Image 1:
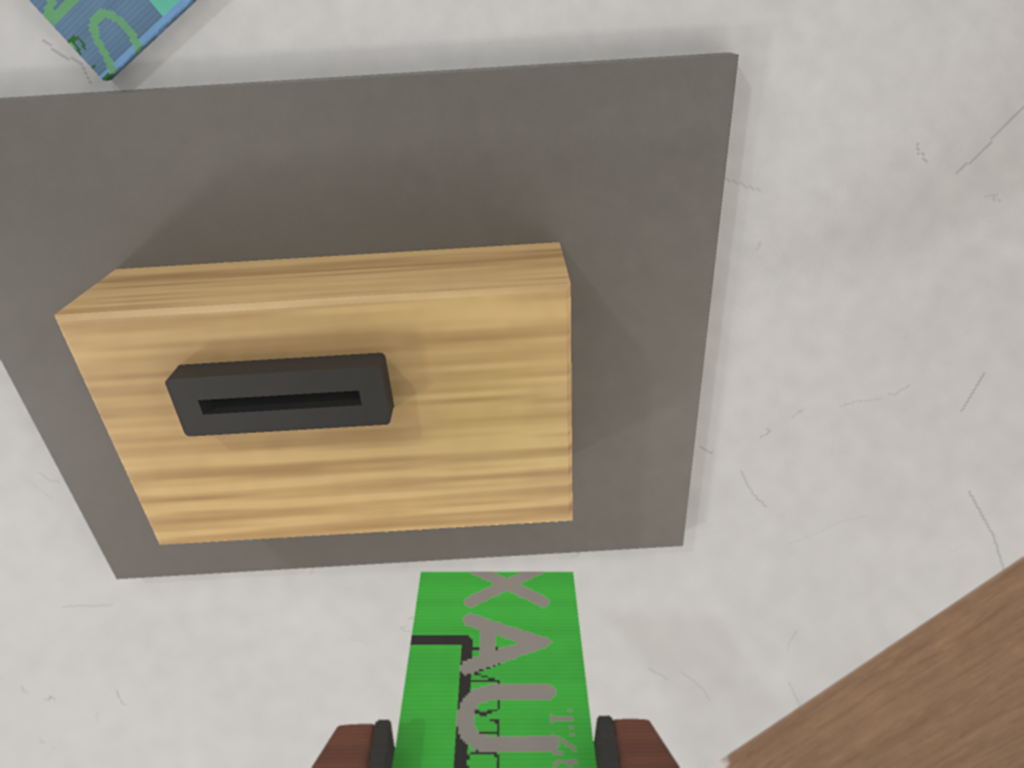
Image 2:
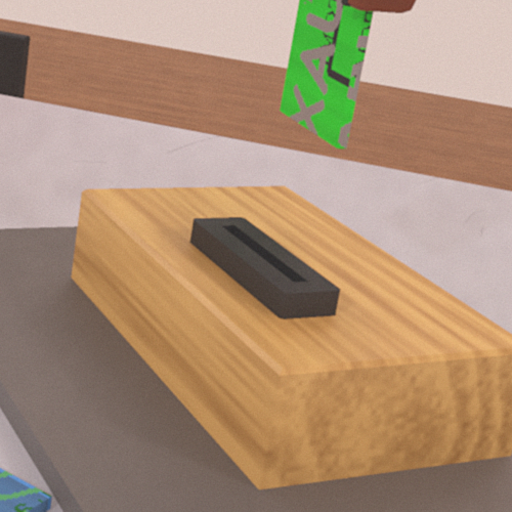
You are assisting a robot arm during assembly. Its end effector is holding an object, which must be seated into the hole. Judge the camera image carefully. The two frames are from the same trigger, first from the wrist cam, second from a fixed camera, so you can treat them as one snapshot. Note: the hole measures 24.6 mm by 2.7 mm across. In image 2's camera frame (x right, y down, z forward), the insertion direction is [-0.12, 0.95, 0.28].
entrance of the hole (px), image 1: (280, 402)
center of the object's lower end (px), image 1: (497, 575)
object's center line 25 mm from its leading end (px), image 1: (495, 728)
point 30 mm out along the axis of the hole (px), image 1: (206, 545)
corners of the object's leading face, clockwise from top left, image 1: (420, 570), (573, 570), (572, 579), (421, 579)
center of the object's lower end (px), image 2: (311, 129)
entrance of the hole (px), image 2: (262, 252)
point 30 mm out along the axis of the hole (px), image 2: (292, 79)
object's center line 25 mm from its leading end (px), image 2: (334, 5)
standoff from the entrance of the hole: 12.1 mm
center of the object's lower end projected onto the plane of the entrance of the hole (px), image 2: (301, 187)
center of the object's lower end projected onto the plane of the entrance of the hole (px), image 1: (496, 521)
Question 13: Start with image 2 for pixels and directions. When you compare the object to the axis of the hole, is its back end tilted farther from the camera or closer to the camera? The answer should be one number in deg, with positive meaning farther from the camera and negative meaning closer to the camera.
-1
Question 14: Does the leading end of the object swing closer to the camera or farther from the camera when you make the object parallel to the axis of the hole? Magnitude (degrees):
closer, 1°
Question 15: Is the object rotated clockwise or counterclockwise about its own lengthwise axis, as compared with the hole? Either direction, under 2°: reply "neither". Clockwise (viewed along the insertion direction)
clockwise
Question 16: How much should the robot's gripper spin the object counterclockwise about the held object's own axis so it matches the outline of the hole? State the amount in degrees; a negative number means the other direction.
4
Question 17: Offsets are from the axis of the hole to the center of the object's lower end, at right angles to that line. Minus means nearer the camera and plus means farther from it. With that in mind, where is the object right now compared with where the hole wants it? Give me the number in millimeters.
+41.1 mm
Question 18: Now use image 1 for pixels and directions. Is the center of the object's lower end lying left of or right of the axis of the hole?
right
